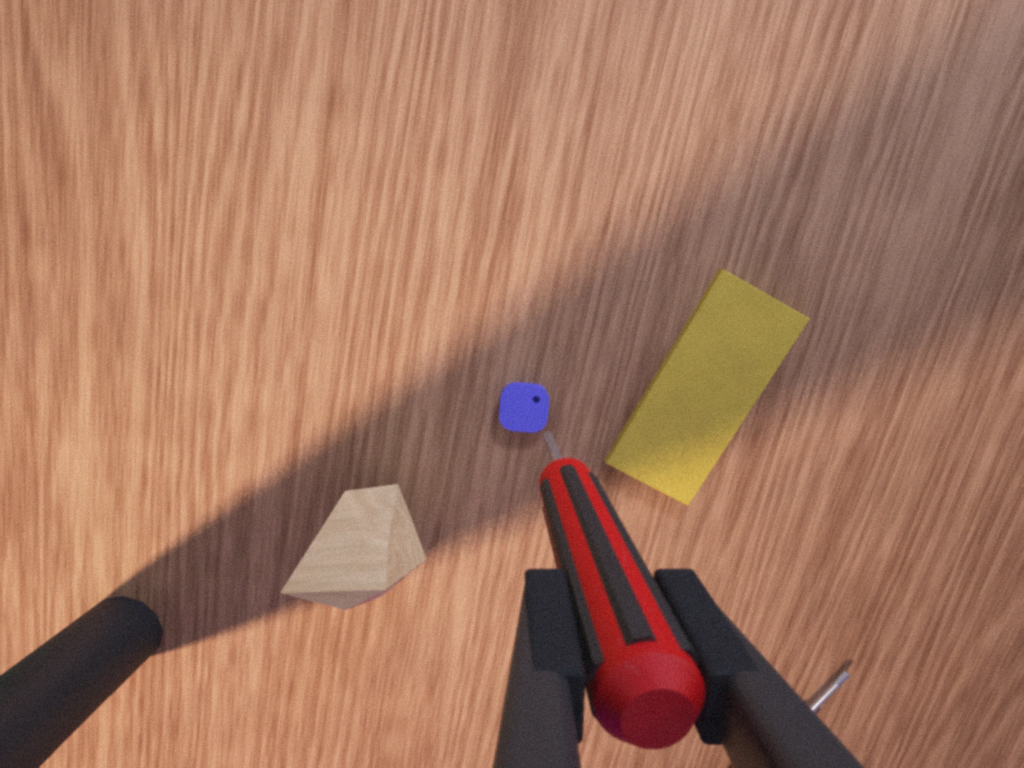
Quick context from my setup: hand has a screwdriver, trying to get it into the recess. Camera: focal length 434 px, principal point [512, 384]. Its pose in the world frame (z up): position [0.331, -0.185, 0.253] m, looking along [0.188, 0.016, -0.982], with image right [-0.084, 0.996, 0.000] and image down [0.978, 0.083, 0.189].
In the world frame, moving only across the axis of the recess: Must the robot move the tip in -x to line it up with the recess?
no

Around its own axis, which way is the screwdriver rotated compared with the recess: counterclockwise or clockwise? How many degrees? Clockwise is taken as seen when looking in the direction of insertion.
Can't tell exactly from this view: probably between 18° clockwise and 17° counterclockwise. A closer look or another angle would help.

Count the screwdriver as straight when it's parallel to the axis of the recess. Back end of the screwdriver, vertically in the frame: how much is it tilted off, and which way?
2°, down

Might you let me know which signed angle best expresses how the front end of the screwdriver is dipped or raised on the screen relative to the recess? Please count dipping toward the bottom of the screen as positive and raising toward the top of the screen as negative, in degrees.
-2°

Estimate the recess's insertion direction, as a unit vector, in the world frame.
[0.00, 0.00, -1.00]

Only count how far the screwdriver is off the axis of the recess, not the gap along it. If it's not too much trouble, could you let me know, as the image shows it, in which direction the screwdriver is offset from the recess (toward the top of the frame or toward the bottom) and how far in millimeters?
Toward the top of the frame, 2.6 mm

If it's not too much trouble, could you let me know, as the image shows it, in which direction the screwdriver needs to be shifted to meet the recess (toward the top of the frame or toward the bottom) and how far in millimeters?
Toward the bottom of the frame, 2.6 mm

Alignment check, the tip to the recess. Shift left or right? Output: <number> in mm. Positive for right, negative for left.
-0.3

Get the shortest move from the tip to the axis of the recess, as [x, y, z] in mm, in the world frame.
[2.6, 0.0, 0.0]

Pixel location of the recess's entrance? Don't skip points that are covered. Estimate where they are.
[536, 400]

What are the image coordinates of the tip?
[547, 435]

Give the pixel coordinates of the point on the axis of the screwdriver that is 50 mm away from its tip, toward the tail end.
[569, 493]

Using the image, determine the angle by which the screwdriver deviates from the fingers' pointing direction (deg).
3°

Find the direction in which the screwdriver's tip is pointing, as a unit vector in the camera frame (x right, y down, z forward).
[-0.05, -0.22, 0.97]

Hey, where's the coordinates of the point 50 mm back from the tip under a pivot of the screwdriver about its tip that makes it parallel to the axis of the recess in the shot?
[560, 488]
